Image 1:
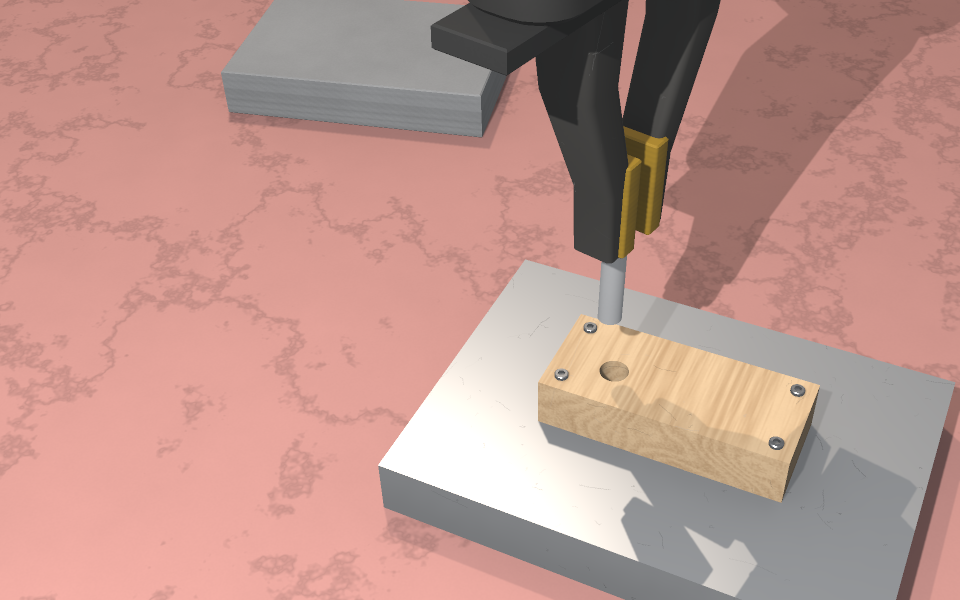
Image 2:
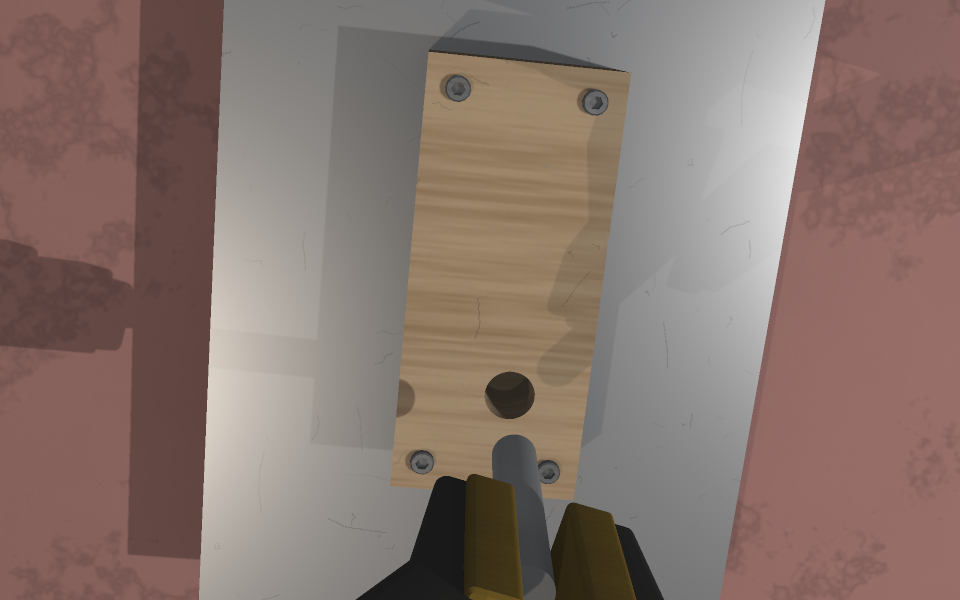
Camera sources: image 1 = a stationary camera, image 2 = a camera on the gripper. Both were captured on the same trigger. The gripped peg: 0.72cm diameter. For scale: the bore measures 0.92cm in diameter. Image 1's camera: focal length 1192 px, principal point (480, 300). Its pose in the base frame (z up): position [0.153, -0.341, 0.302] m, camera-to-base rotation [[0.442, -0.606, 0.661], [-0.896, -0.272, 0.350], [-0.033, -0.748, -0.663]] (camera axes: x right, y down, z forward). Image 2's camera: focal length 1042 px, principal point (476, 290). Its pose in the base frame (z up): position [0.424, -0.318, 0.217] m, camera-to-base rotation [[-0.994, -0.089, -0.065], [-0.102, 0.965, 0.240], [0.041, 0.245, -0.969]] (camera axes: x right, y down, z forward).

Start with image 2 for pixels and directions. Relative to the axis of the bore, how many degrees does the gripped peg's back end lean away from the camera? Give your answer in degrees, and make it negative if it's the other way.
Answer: -1

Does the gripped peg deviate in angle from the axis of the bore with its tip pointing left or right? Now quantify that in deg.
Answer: Right, 2°

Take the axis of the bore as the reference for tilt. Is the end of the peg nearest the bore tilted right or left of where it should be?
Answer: right

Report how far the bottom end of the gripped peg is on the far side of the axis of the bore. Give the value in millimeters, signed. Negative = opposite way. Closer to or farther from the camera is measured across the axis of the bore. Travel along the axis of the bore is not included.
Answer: 2.3

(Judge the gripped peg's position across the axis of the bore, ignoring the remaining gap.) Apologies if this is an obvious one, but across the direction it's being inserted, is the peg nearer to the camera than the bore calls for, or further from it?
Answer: further
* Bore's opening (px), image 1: (614, 371)
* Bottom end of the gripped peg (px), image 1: (609, 317)
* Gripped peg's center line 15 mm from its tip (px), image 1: (612, 278)
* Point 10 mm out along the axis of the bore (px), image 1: (615, 347)
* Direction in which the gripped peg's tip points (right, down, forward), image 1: [0.01, 0.77, 0.64]
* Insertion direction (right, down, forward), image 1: [0.03, 0.75, 0.66]
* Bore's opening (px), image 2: (509, 395)
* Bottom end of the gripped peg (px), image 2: (514, 455)
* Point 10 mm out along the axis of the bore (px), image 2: (513, 415)
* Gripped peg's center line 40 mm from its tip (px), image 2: (525, 580)
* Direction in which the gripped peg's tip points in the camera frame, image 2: [0.00, -0.24, 0.97]
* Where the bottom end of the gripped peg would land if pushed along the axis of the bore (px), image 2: (505, 408)
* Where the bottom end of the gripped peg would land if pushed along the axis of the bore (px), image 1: (606, 367)

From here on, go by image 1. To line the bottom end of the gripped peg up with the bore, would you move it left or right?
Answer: Right

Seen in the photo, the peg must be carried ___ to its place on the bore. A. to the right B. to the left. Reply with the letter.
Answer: A
